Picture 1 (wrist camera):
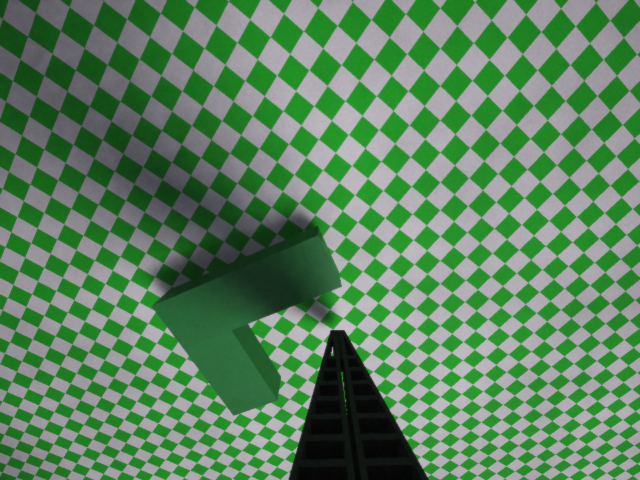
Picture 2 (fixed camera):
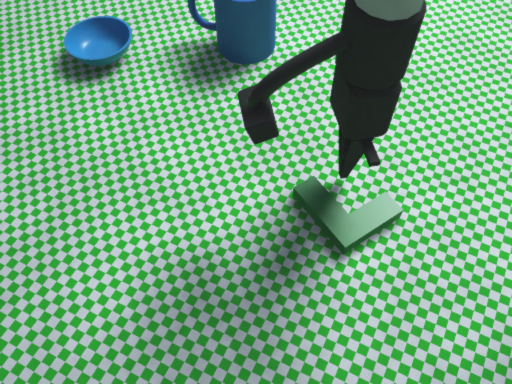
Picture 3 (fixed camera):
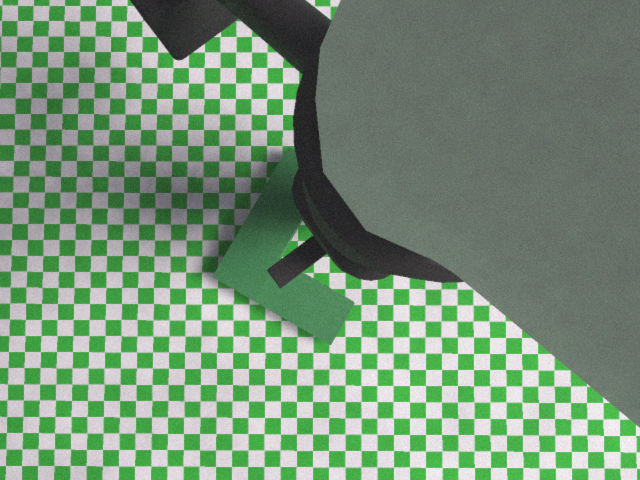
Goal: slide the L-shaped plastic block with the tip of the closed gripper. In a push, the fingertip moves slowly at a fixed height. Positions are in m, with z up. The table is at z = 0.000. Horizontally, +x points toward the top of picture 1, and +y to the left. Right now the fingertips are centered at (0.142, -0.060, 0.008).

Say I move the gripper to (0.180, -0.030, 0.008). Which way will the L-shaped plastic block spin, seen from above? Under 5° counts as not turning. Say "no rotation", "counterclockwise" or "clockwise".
counterclockwise

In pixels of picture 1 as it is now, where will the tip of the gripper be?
(274, 268)
